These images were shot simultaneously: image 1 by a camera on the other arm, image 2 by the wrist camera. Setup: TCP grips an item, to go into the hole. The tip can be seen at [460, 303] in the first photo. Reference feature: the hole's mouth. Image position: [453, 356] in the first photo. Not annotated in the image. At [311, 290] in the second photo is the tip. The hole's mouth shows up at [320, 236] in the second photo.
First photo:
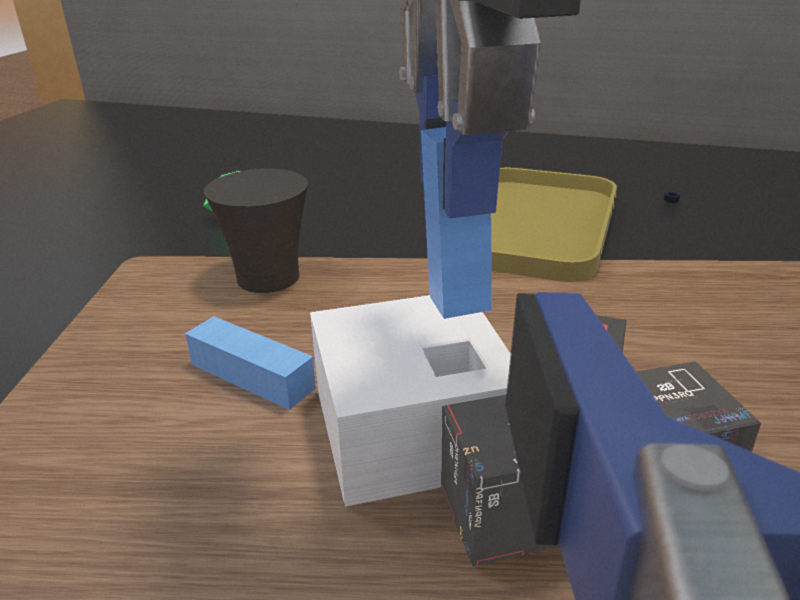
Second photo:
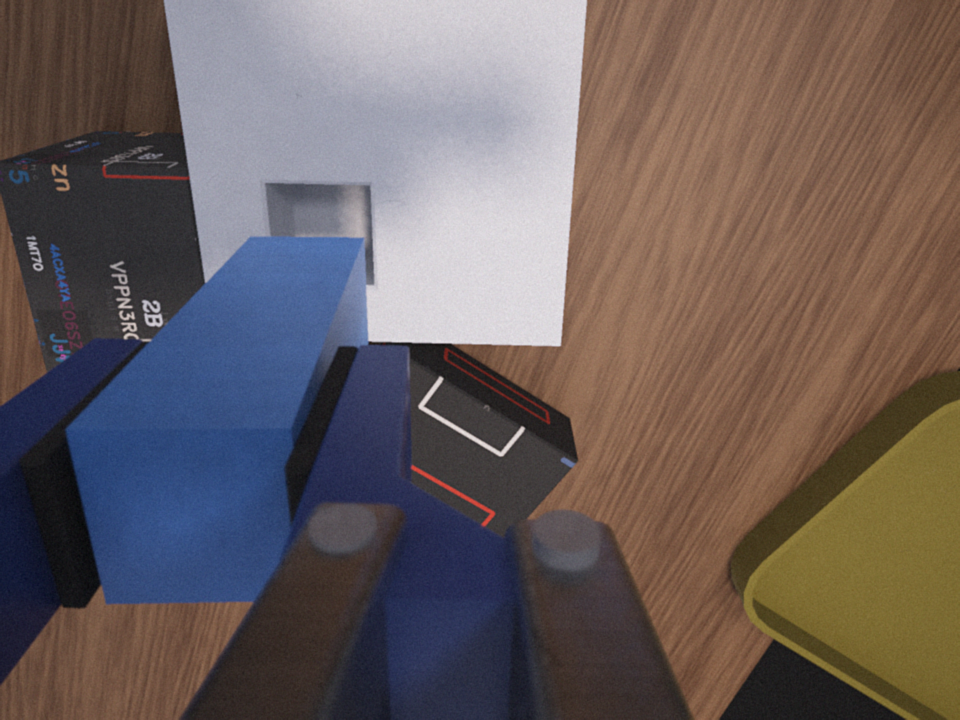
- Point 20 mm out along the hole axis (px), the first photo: [454, 314]
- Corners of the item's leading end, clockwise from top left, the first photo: [429, 297], [475, 289], [491, 310], [443, 319]
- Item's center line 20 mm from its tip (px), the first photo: [458, 256]
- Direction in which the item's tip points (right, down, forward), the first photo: [0.07, 0.88, 0.46]
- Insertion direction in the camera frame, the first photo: [0.02, 0.86, 0.51]
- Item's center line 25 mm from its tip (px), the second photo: [283, 346]
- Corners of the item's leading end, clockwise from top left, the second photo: [250, 236], [364, 237], [368, 341], [261, 341]
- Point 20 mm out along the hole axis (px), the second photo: [296, 268]
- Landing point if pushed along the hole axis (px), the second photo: [336, 251]
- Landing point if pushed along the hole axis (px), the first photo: [458, 351]
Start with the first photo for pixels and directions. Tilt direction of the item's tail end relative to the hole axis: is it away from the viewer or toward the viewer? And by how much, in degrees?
3° away
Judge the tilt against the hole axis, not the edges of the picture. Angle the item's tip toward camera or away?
away
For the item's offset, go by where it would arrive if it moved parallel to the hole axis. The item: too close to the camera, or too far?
Too far
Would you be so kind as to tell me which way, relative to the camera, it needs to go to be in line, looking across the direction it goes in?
Toward the camera
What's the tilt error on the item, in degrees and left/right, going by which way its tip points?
3° right
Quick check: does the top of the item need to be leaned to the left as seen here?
No.
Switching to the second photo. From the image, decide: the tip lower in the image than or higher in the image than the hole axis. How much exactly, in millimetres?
3 mm lower
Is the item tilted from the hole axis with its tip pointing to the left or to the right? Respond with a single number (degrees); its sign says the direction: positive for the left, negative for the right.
4
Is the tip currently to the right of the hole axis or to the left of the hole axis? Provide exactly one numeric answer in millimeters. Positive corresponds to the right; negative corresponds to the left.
3
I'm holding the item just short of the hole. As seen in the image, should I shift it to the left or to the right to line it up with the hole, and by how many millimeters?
To the left, 3 mm
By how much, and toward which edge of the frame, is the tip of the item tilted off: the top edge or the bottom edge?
2° toward the bottom edge
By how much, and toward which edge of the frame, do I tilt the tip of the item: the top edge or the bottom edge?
2° toward the top edge
